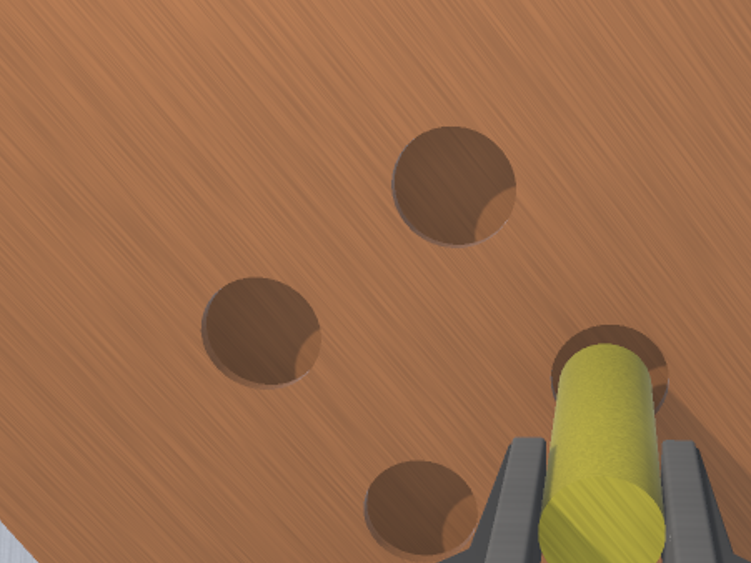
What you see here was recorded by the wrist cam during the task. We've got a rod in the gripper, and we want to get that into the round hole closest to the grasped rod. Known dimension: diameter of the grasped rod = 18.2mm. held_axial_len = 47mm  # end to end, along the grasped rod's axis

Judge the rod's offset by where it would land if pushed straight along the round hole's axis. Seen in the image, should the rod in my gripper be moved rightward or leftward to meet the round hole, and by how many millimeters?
Rightward, 1 mm

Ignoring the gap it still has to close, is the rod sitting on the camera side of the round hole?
No
